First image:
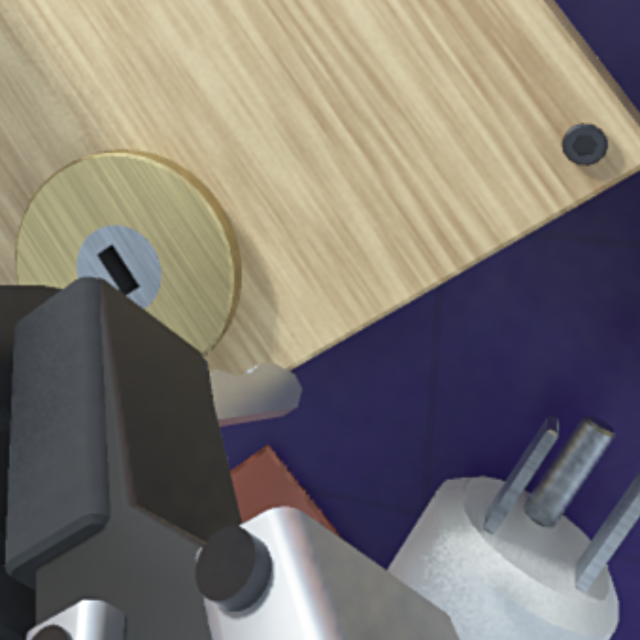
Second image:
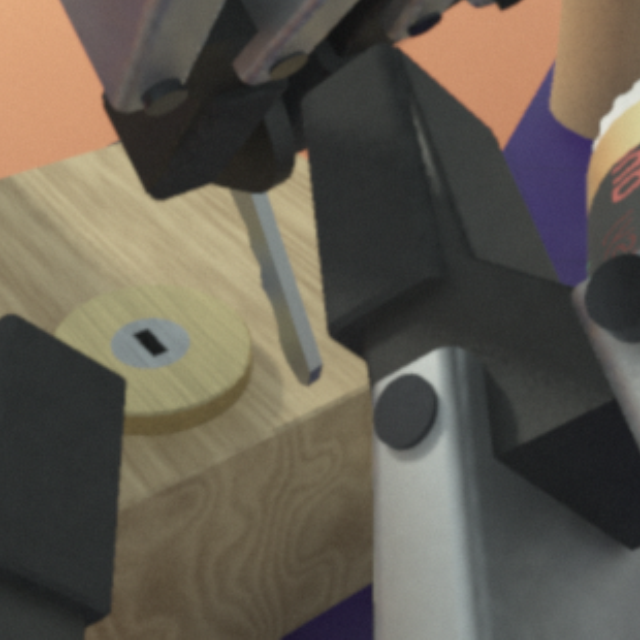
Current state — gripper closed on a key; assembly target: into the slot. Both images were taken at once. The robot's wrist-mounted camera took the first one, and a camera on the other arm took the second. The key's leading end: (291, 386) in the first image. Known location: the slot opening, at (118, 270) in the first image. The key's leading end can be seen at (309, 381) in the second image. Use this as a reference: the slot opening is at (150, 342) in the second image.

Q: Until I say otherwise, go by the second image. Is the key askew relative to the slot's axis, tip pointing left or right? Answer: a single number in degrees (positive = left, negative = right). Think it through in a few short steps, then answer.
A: Tip at (309, 381)
30 mm back along its center line: (245, 186)
If it were straight, that would be at (313, 195)
The difference has a component of 65.9 px left
At about 7.43 px/mm, that's 65.9 / 7.43 = 8.9 mm
Its rear end leans asin(8.9 / 30) = 17° that way, so its tip points right
Answer: -17

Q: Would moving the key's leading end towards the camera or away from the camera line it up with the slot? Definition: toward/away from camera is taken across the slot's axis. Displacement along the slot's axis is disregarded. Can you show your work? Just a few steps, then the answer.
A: The second image: tip at (309, 381), slot at (150, 342)
The first image: tip at (291, 386), slot at (118, 270)
Let g be the gap along the axis, d the offset away from the second image's camera, and s the offset to the right in the second image
s ≈ 23.5 mm
In the second image it looks -6.5 mm out along the axis: 0.8 g + 0.6 d - 0.05 s = -6.5
In the first image it looks 22.3 mm across the axis (down is positive): -0.88 d + 0.48 s = 22.3
Solving: g = 2.7 mm, d = -12.5 mm
Answer: away

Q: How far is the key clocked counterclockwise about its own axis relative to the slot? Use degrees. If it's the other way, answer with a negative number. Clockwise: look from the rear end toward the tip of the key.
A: 1

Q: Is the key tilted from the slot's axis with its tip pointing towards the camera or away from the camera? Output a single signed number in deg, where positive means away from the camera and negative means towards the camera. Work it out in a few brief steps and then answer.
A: If it were straight, the key would be seen about 51° from end-on
It's seen about 62° from end-on
Its rear end leans 62 - 51 = 11° away from the camera, so its tip points towards the camera
Answer: -11
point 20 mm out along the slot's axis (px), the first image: (52, 306)
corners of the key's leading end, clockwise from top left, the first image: (280, 383), (295, 374), (302, 388), (287, 397)
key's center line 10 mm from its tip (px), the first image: (245, 392)
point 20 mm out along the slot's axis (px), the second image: (145, 230)
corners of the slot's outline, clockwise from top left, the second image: (131, 334), (147, 328), (169, 351), (153, 357)
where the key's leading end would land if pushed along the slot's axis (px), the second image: (309, 398)
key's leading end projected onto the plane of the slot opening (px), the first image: (297, 378)

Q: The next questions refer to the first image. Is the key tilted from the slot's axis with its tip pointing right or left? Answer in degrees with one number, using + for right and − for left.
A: 18

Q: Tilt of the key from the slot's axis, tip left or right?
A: right
